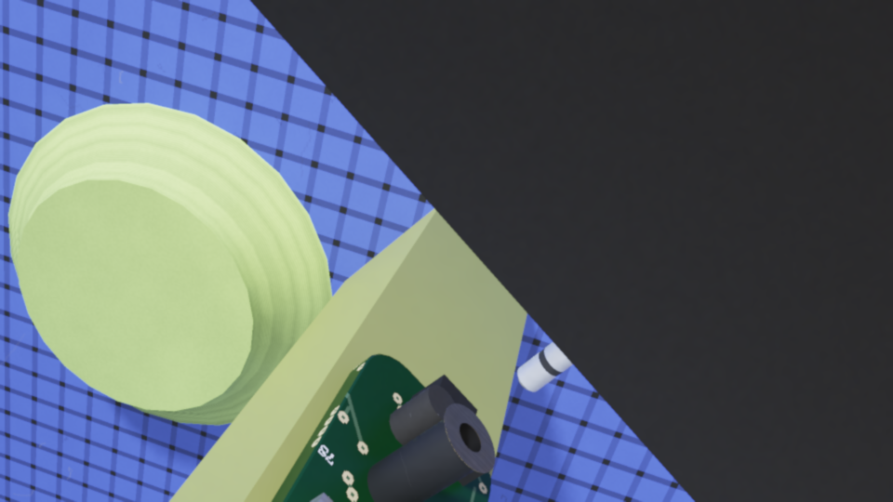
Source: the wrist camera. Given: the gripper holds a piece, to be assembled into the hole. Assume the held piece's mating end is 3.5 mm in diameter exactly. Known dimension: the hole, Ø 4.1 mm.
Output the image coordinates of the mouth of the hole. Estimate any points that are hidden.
(470, 437)
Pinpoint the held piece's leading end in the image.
(525, 381)
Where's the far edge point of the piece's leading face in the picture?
(529, 378)
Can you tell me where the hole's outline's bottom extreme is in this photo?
(478, 451)
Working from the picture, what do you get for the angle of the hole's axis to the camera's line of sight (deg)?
60 degrees
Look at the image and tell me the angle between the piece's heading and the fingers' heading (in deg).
52 degrees
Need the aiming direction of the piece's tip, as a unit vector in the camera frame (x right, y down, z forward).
[-0.63, 0.61, 0.48]
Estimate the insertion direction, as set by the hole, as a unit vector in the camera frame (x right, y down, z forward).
[-0.73, 0.57, 0.38]
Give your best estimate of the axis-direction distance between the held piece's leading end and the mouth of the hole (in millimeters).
10.3 mm
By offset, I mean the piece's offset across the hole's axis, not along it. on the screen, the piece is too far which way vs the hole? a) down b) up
b
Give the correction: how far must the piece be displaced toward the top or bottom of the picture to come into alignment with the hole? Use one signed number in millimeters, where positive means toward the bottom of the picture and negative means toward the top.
+2.2 mm
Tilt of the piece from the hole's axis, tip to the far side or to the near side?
Far side
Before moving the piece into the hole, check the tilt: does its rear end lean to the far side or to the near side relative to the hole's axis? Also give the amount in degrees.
Near side, 7 degrees
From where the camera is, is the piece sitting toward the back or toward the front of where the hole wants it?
back
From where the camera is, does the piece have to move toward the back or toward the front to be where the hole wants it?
front
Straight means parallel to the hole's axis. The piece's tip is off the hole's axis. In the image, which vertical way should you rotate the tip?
Up
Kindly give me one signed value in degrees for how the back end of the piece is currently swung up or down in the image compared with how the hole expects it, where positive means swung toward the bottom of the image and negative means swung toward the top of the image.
-3°
